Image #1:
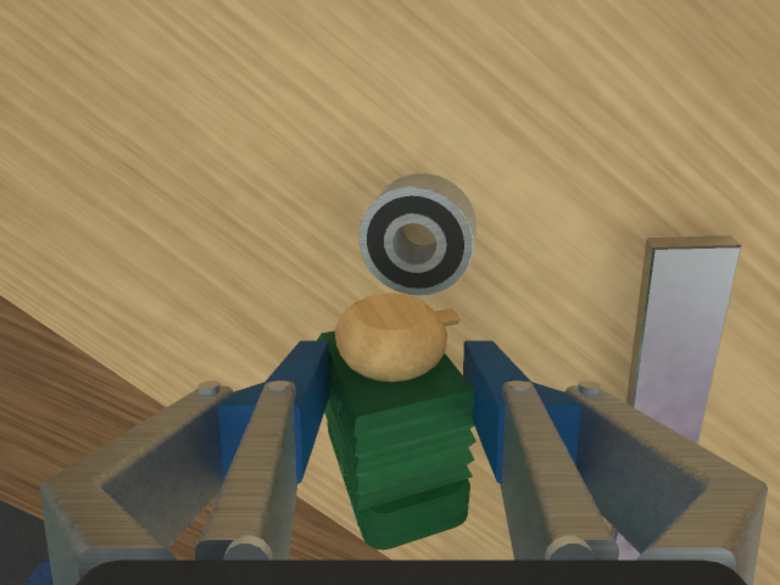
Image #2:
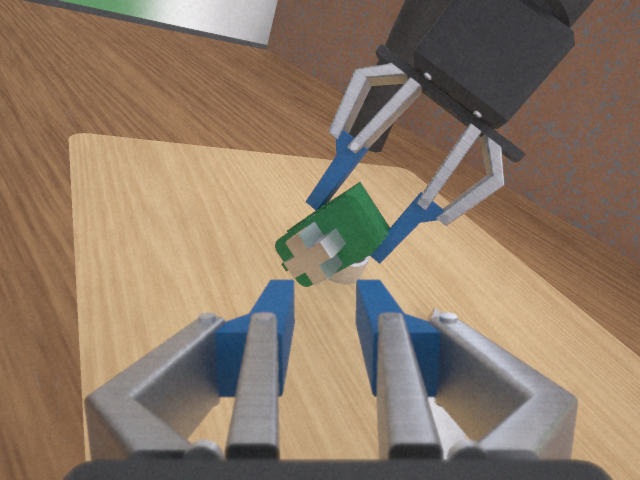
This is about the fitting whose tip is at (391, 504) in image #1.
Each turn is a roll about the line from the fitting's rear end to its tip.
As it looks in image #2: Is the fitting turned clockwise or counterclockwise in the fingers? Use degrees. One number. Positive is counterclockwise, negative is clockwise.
-19

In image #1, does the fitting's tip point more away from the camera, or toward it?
Away
